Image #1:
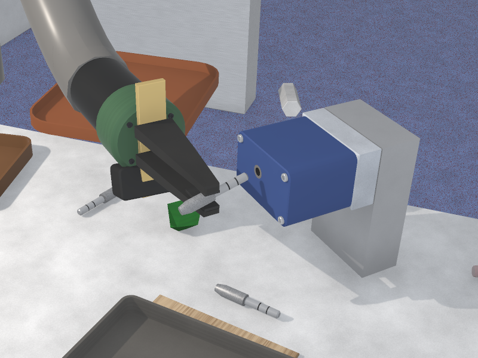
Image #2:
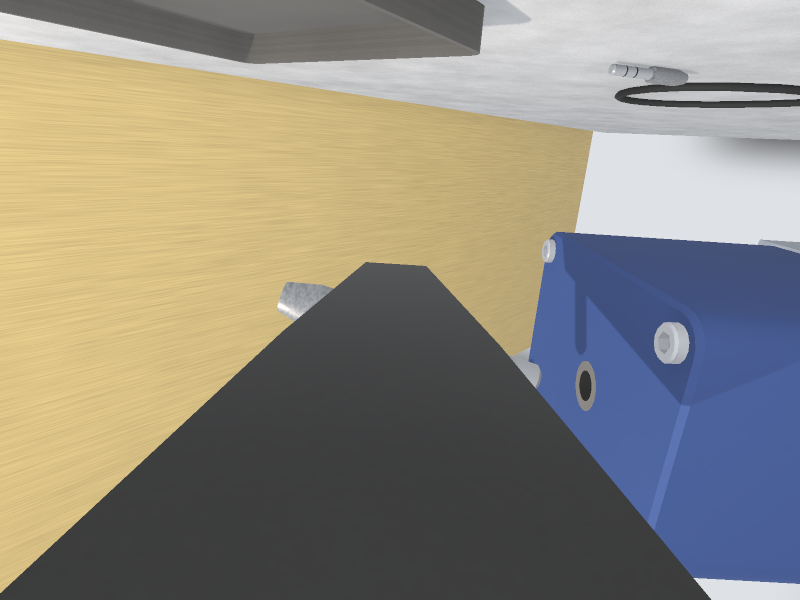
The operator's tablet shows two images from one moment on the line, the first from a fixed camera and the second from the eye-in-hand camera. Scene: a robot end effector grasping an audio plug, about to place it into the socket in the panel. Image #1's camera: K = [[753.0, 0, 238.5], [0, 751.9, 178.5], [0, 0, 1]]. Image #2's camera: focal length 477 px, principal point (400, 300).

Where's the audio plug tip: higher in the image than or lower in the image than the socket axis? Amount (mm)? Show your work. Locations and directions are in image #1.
Tip at (246, 175), socket at (257, 171)
Gap along the axis ≈ 10.3 mm
Pushed straight in, it lands at (258, 172)
Its miss has a component of 1.1 px down in the image
Scale that way ≈ 1.33 px/mm
Offset = 1.1 / 1.33 = 0.8 mm
=> lower, 0.8 mm

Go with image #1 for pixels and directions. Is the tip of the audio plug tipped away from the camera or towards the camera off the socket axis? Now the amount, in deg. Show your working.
If it were straight, the audio plug would be seen about 63° from end-on
It's seen about 73° from end-on
Its tail end leans 73 - 63 = 10° away from the camera, so its tip points towards the camera
=> towards, 10 deg

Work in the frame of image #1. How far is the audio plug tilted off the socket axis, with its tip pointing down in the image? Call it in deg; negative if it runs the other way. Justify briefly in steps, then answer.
Tip at (246, 175)
50 mm back along its center line: (188, 206)
If it were straight, that would be at (186, 191)
The difference has a component of 15.1 px down in the image
At about 1.39 px/mm, that's 15.1 / 1.39 = 10.9 mm
Its tail end leans asin(10.9 / 50) = 13° that way, so its tip points up in the image
=> -13

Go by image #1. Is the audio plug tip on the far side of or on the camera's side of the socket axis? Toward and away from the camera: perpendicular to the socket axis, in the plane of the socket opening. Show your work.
Image #1: tip at (246, 175), socket at (257, 171)
Image #2: tip at (536, 379), socket at (585, 385)
Let g be the gap along the axis, d the offset away from image #1's camera, and s the offset downward in image #1
s ≈ 0.8 mm
In image #1 it looks 8.6 mm out along the axis: 0.89 g + 0.46 d = 8.6
In image #2 it looks 9.9 mm out along the axis: 0.93 g - 0.37 d + 0.06 s = 9.9
Solving: g = 10.2 mm, d = -1.0 mm
=> camera's side
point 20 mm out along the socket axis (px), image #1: (234, 177)
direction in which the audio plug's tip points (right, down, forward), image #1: [0.85, -0.45, 0.27]
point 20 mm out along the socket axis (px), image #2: (492, 379)
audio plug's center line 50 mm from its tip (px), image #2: (315, 307)
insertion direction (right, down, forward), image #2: [1.00, 0.06, 0.01]
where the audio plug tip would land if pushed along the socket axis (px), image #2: (583, 382)

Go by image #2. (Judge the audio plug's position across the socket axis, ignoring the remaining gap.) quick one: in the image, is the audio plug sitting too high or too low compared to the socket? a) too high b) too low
a
